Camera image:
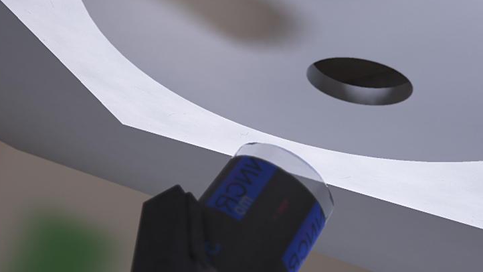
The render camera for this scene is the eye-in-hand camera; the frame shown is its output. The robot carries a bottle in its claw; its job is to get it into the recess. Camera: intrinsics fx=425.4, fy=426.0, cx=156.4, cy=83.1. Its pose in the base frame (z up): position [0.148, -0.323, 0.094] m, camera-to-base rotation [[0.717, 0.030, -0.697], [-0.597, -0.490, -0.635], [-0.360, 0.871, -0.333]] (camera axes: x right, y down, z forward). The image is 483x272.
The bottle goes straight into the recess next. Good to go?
Not yet. Swing the bottle's tail end 15° to the right and 18° away from the viewer, pivoting on its leading end. Move the bottle 13.5 mm to the right and 7.2 mm away from the viewer. Then guide it straight in.
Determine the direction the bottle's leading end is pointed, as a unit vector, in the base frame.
[0.10, -0.38, -0.92]
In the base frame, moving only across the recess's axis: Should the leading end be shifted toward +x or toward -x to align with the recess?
+x
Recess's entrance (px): x=356, y=83
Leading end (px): x=285, y=176
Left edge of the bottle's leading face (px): x=245, y=155
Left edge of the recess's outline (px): x=306, y=72
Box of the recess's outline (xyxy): [306, 57, 413, 105]
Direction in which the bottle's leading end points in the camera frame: [0.63, -0.61, 0.47]
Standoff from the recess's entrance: 39.3 mm
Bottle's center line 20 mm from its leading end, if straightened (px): x=266, y=243
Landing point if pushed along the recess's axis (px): x=315, y=64
